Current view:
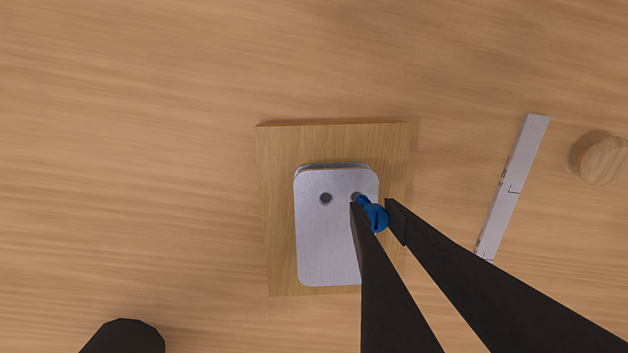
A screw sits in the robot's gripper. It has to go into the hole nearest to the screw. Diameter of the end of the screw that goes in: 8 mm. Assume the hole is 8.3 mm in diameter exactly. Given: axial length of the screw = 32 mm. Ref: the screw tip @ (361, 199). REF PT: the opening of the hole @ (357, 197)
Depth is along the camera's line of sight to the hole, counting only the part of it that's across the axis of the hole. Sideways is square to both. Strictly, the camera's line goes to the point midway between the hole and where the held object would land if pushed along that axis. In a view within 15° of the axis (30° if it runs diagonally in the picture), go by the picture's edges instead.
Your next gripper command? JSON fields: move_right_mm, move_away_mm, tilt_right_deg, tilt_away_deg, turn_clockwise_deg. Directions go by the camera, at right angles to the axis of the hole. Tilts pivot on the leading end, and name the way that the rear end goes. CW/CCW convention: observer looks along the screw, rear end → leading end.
{"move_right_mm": -2.0, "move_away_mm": 4.1, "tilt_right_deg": -2, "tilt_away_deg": 0, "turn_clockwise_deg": 0}
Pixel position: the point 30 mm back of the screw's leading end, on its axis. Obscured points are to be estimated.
(375, 219)
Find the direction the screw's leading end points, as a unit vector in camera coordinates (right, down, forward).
[-0.06, -0.29, 0.96]
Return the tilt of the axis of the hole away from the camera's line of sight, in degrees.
25 degrees
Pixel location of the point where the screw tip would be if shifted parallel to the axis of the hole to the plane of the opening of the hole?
(357, 191)
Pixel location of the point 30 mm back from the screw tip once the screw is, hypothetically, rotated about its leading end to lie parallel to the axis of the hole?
(373, 221)
